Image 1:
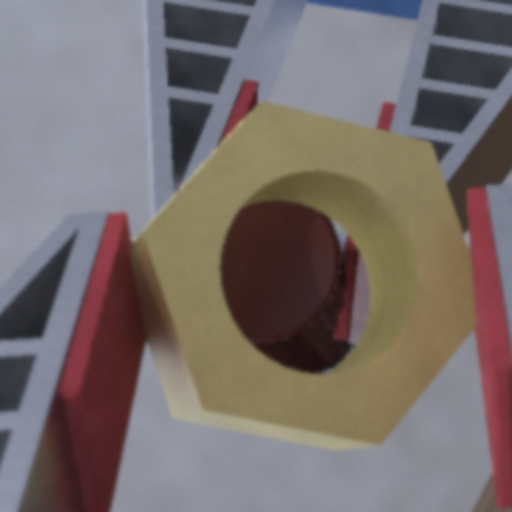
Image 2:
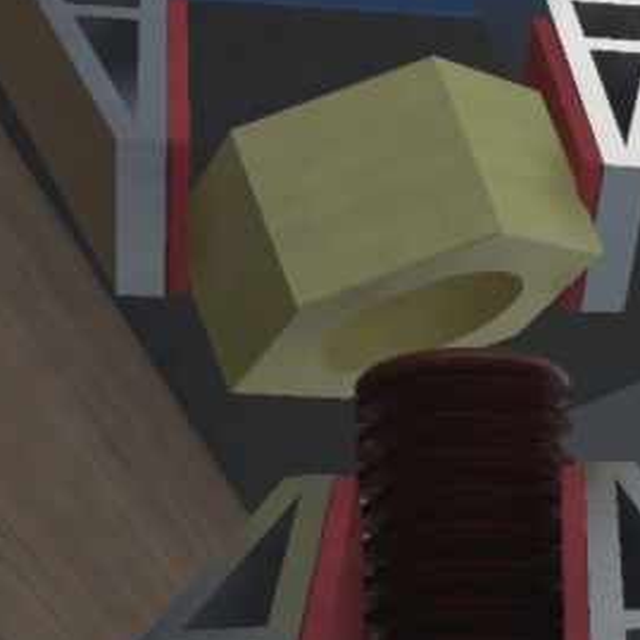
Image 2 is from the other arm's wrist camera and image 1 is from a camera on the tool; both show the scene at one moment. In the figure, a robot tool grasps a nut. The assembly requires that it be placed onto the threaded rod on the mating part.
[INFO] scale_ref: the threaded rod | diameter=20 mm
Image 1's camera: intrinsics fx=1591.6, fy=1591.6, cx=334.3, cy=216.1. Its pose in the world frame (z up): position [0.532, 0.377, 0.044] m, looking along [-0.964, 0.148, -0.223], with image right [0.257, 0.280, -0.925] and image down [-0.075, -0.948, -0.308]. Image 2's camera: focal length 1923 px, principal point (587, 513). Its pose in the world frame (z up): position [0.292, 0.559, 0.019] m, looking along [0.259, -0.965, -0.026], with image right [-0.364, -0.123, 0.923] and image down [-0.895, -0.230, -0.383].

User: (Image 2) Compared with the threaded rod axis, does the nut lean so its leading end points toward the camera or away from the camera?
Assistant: away
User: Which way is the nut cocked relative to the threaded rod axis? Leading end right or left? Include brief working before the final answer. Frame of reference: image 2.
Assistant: Leading end at (418, 323)
10 mm back along its center line: (381, 226)
If it were straight, that would be at (416, 221)
The difference has a component of 35.0 px left
At about 10.75 px/mm, that's 35.0 / 10.75 = 3.3 mm
Its rear end leans asin(3.3 / 10) = 19° that way, so its leading end points right
Answer: right
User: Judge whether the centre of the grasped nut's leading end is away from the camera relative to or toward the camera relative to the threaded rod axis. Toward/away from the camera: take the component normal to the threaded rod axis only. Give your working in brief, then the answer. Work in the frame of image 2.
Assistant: Leading end at (418, 323), threaded rod at (462, 379)
Gap along the axis ≈ 6.9 mm
Pushed straight on, it lands at (420, 394)
Its miss has a component of 14.2 px away from the camera
Scale that way ≈ 3.34 px/mm
Offset = 14.2 / 3.34 = 4.3 mm
Answer: away
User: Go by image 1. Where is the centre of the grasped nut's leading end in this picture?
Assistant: (280, 292)
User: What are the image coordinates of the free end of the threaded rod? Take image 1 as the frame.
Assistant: (257, 260)
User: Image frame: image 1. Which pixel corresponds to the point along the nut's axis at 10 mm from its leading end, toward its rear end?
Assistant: (303, 280)
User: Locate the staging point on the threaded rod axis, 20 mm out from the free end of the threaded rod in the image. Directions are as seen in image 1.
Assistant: (236, 232)
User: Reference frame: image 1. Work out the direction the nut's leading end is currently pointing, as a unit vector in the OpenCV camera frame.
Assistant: [-0.27, 0.17, 0.95]
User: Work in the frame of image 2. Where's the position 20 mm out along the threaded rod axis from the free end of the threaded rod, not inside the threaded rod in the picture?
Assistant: (456, 172)
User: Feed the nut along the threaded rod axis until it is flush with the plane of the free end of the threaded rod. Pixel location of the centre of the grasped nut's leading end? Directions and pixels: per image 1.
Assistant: (286, 299)
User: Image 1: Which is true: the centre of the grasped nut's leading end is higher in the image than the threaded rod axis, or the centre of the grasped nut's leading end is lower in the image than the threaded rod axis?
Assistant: lower
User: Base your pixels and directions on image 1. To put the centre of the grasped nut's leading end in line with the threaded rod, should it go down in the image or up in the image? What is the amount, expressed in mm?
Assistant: up, 4.6 mm
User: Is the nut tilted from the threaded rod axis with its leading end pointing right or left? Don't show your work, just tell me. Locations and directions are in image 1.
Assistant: left
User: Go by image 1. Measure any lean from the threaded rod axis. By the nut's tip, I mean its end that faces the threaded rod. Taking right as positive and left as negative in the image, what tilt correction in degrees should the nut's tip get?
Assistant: 19°
